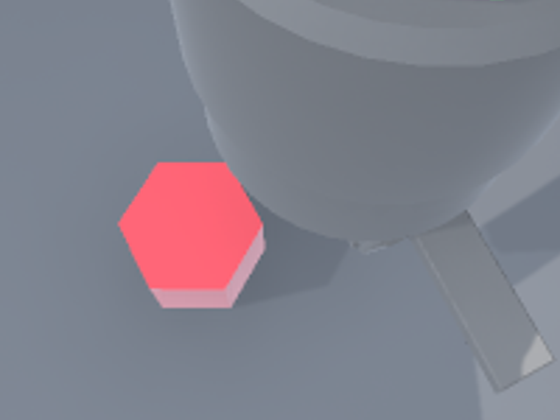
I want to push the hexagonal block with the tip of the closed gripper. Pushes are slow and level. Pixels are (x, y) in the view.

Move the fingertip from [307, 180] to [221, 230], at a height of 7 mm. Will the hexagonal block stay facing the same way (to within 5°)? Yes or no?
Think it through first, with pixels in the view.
In the view, it goes mostly left.
The center of mass is at [195, 237]. Projected to the push's height, it's at [197, 244].
The push's line passes through the center of mass.
Pushing left, through the center of mass, slides it with almost no turn.
Answer: Yes
